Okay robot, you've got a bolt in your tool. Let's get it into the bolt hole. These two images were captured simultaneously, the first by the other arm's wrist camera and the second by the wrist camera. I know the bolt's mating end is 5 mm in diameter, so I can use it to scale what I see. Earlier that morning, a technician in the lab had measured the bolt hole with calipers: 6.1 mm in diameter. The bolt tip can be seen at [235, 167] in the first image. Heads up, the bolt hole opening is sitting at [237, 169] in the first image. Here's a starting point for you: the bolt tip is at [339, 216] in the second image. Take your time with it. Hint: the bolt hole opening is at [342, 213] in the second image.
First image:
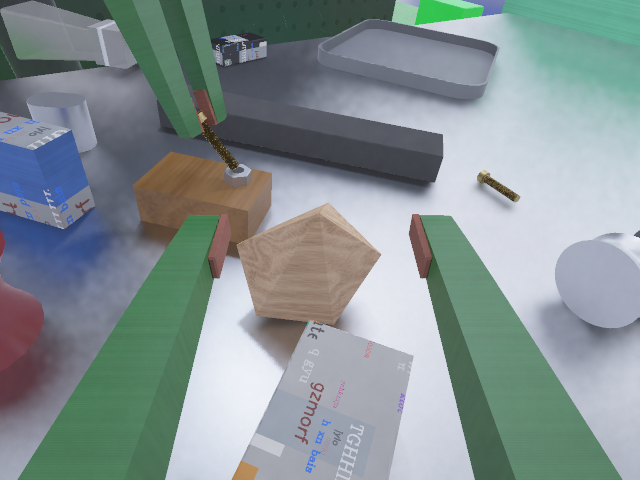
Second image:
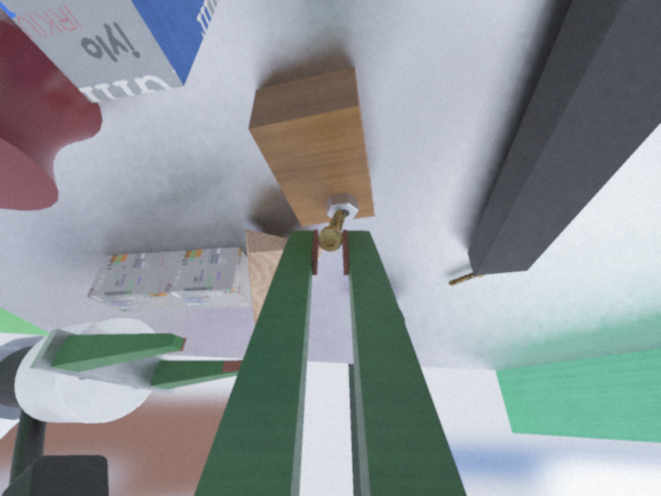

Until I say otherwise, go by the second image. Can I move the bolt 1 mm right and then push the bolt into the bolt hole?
No. Swing the bolt's back end 7° right and 39° away from the camera, pivoting on its tip. Then make that move, and push it straight in.
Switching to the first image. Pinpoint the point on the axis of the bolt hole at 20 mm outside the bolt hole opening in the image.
[236, 130]
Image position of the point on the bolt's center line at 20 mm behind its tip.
[207, 131]
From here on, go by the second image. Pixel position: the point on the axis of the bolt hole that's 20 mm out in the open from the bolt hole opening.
[344, 257]
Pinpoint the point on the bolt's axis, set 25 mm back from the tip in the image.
[331, 237]
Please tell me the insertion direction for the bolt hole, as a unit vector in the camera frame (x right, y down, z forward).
[-0.01, -0.87, 0.49]
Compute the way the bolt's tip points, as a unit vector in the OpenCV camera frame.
[0.14, -0.37, 0.92]
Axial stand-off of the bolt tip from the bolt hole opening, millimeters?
2 mm
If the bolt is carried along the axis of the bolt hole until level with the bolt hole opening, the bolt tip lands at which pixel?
[339, 212]
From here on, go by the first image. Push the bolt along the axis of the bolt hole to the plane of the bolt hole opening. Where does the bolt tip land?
[235, 170]
